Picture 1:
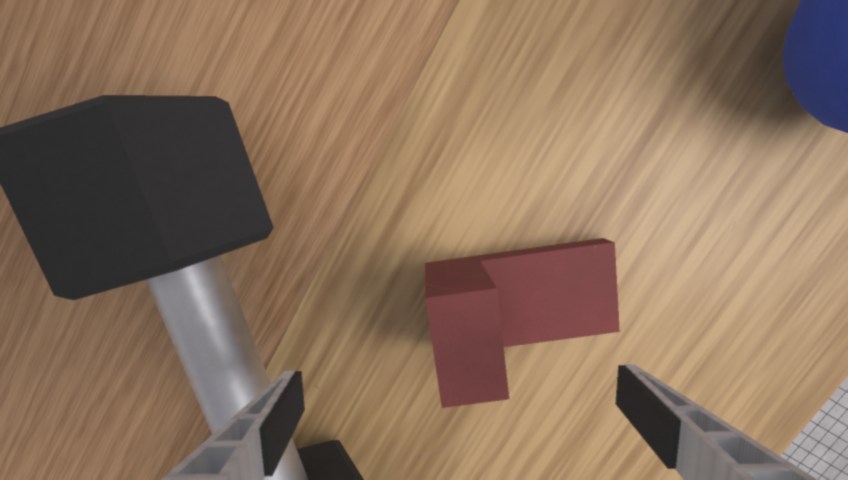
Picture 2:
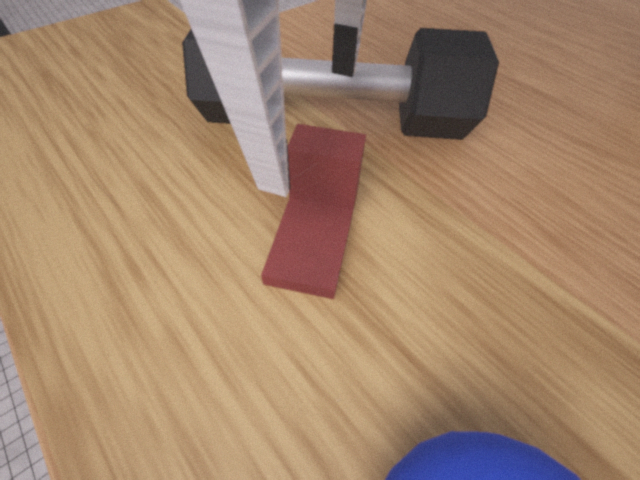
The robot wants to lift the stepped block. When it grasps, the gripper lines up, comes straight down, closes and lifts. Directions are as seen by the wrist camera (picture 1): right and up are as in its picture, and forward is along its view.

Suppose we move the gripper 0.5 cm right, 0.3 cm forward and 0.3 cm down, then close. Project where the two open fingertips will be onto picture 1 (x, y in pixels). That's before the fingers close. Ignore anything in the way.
(322, 397) and (627, 391)

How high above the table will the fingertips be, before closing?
5.2 cm

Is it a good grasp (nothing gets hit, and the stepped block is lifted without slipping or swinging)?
No

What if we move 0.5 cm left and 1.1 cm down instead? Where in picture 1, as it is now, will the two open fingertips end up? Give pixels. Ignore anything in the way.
(287, 425) and (599, 419)

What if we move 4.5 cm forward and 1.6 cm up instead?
(336, 312) and (563, 308)
